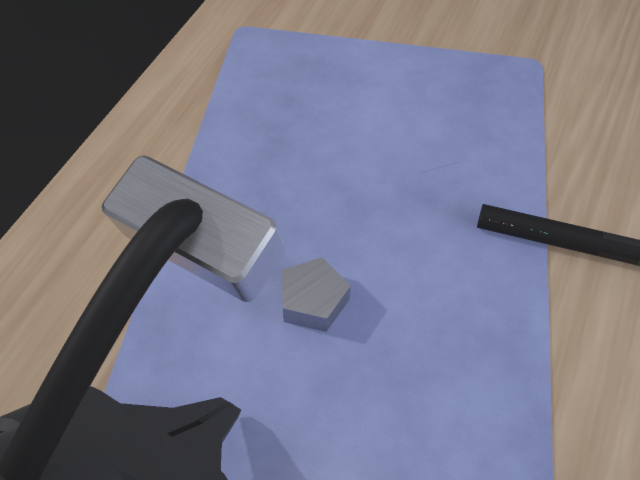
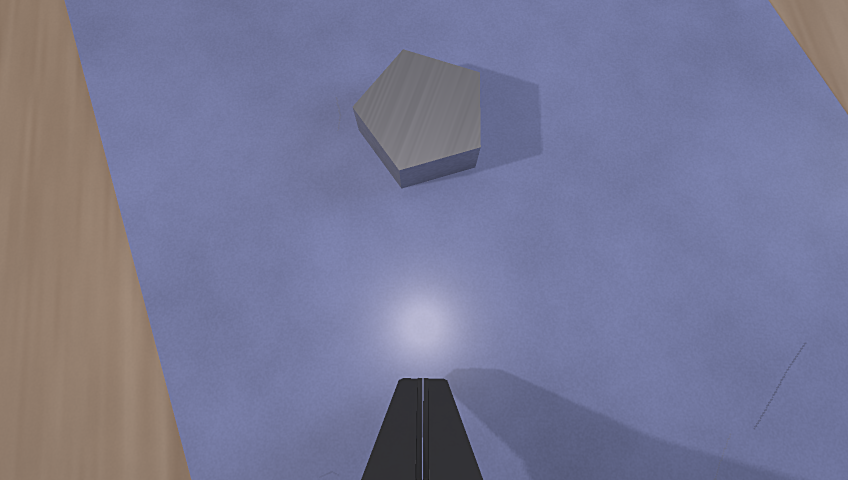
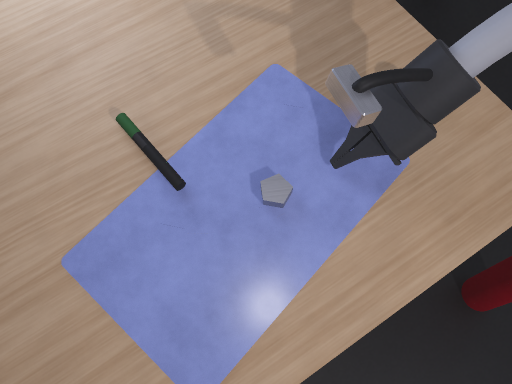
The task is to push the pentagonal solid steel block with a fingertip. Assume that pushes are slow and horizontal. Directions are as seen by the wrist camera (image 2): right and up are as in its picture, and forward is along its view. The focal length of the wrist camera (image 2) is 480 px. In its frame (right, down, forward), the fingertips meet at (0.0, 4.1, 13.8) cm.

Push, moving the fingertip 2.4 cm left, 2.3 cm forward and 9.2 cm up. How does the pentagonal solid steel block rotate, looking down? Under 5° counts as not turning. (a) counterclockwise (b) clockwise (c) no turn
b
